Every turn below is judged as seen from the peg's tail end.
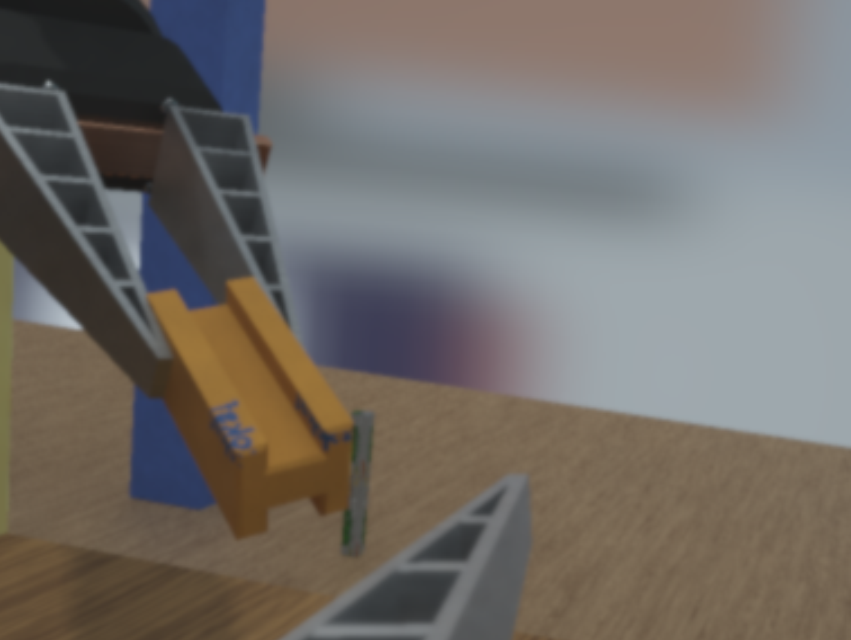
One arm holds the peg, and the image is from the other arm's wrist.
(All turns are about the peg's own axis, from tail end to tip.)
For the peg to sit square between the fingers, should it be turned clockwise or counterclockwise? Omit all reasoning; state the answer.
Counterclockwise
